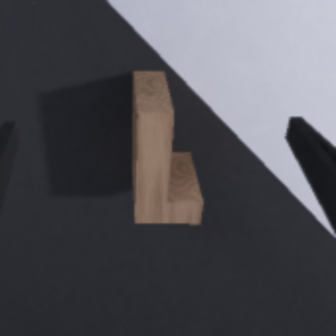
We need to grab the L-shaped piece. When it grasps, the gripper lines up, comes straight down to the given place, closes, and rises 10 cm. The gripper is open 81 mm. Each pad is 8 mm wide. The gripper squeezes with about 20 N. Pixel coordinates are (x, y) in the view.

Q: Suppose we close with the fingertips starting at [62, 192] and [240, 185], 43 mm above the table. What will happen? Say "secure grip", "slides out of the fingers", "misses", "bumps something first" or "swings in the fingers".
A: misses
